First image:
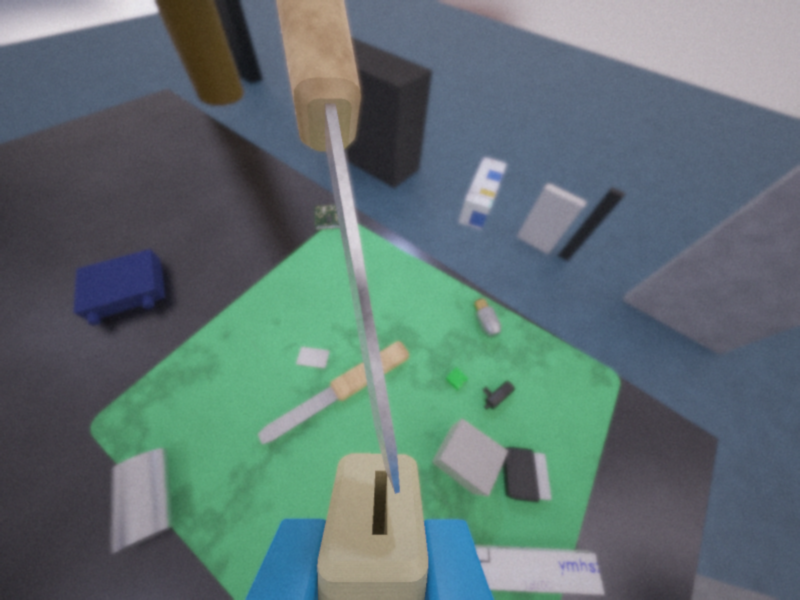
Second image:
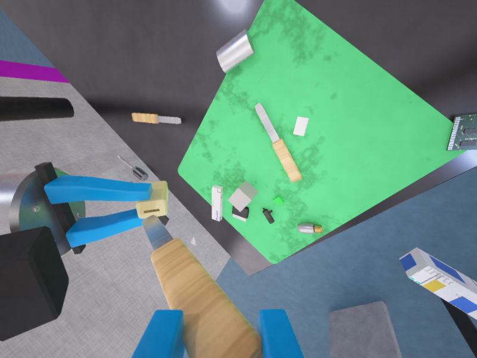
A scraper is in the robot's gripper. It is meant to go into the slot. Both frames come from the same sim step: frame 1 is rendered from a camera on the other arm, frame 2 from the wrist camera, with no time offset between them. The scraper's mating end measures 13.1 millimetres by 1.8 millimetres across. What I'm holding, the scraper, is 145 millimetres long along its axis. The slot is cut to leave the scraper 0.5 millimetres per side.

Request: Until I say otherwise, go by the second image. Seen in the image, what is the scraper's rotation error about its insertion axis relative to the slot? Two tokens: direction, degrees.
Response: anticlockwise 12.8
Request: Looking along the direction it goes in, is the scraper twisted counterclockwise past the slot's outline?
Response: Yes.
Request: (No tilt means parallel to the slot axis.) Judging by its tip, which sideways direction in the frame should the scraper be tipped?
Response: Right
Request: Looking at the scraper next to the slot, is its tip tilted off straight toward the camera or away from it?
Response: Its tip is tilted off away from the camera.
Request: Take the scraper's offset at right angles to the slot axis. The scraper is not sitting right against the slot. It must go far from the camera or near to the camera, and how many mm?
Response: Near to the camera, by 2.6 mm.
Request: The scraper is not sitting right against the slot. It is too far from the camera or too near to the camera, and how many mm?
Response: Too far from the camera, by 2.6 mm.
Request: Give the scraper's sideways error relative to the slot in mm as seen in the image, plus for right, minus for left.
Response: -2.0 mm
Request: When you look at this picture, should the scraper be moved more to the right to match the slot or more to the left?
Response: right
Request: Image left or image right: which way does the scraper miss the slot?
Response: Image left
